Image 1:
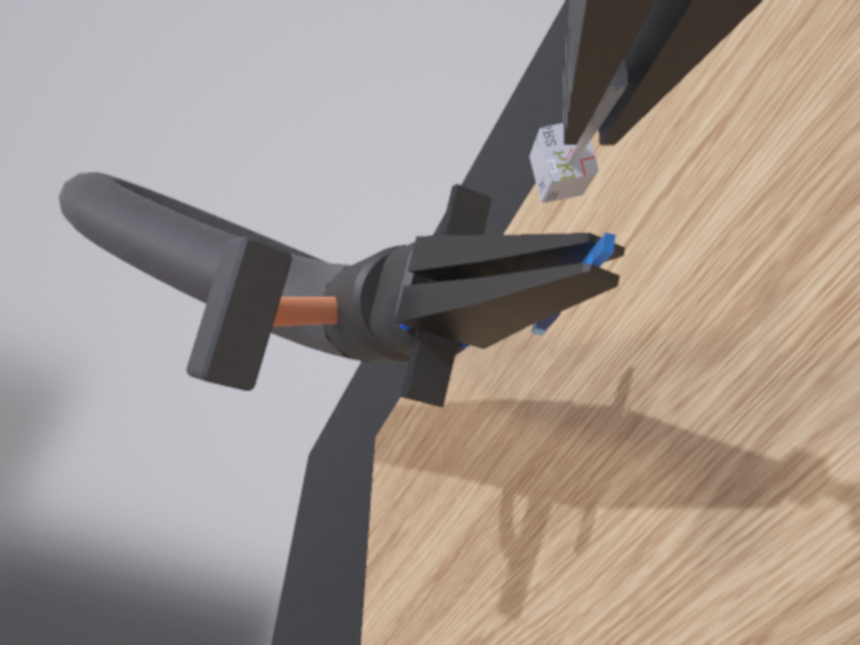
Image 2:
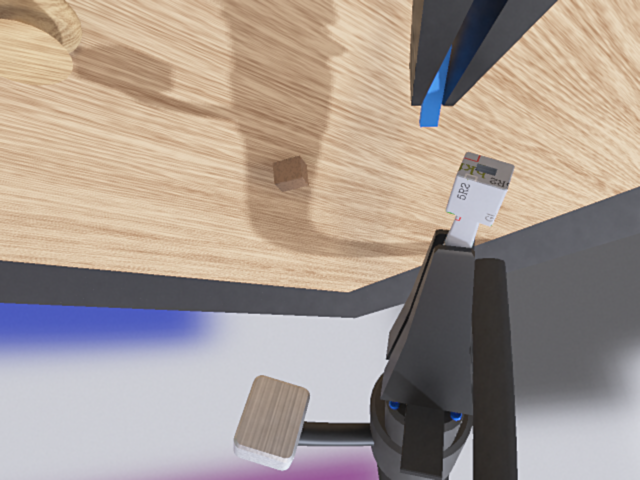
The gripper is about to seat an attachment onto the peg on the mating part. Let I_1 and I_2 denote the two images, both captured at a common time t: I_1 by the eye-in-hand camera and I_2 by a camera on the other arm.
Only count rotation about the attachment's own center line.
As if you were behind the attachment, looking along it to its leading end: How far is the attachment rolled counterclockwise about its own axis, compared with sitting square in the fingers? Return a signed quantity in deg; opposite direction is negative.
+14
